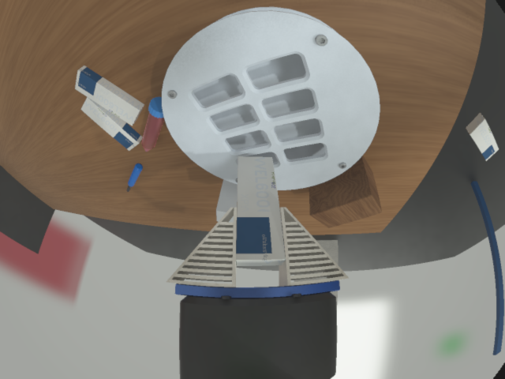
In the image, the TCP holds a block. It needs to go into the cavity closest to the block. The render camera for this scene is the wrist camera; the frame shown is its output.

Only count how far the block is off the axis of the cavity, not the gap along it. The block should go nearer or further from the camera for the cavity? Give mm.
Further, 5.7 mm.
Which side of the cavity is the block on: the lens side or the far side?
the lens side
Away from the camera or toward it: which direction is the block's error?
Toward the camera.
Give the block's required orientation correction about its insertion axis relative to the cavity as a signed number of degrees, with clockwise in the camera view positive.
-26°
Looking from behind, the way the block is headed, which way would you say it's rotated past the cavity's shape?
Clockwise.
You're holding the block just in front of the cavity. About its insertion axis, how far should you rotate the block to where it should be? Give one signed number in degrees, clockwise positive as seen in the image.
-26°
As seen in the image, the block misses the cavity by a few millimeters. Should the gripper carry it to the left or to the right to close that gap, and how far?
To the right, 2.3 mm
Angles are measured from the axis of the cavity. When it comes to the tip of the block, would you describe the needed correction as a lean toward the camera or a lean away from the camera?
Toward
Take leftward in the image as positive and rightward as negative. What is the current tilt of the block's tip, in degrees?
8°
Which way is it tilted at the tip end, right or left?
left
